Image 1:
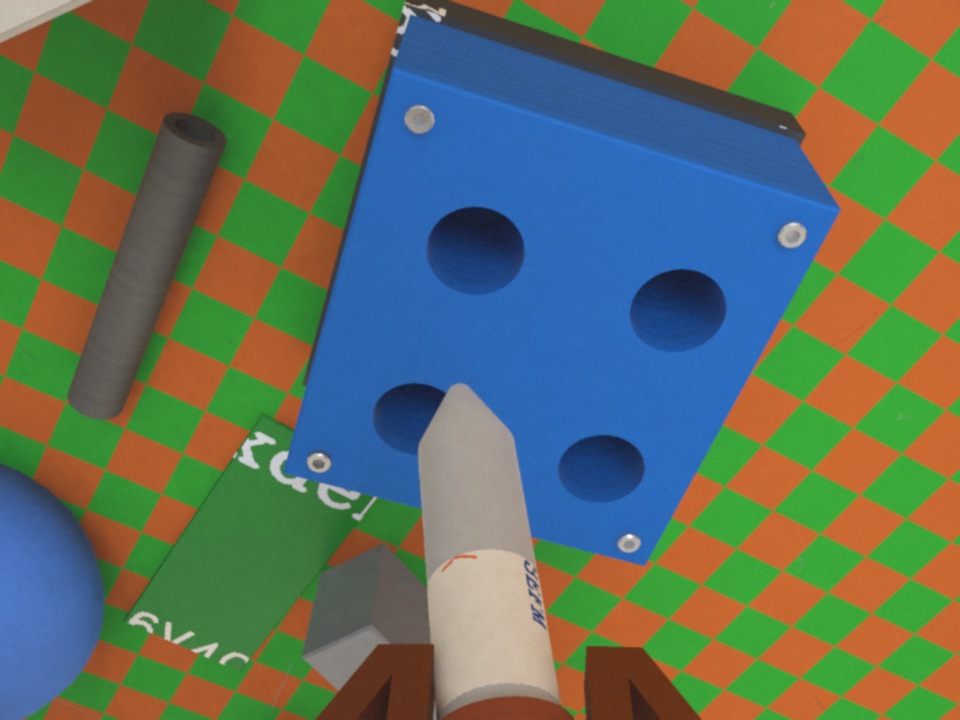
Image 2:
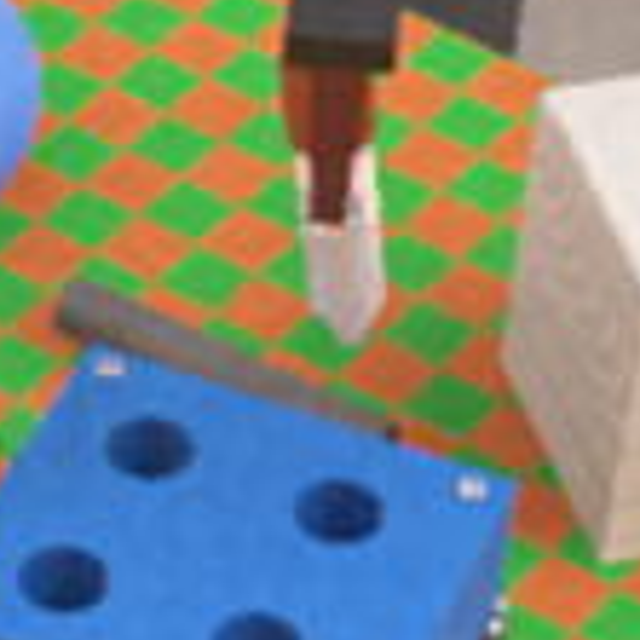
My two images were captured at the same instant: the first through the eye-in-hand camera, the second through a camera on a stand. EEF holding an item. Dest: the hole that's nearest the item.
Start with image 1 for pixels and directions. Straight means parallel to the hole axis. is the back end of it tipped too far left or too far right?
right
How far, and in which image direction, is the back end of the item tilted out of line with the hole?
7.6° to the right
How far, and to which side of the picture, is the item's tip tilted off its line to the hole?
7.6° to the left
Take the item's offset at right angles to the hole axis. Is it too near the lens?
No
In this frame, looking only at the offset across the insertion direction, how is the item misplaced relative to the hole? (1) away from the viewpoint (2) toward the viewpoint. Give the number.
1
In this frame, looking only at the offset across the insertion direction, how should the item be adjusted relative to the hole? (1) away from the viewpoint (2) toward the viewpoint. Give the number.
2
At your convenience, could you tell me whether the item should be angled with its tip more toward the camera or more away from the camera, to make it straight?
Away
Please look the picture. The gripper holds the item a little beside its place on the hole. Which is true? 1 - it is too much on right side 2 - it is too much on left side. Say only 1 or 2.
2
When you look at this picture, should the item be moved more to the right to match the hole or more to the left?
right
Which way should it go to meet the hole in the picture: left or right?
Right
